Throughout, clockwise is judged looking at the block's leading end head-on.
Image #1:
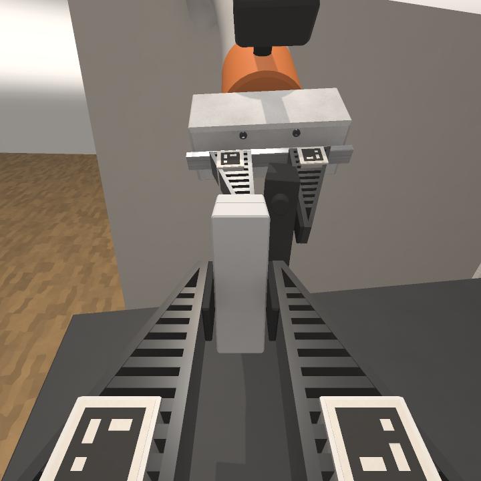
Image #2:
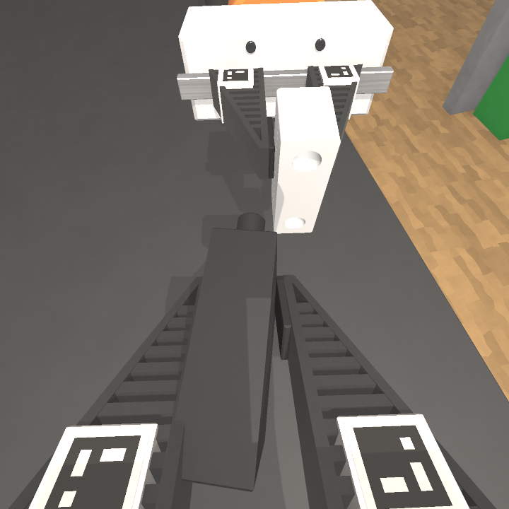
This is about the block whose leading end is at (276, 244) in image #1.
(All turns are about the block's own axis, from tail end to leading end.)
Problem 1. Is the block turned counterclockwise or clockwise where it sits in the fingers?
Clockwise
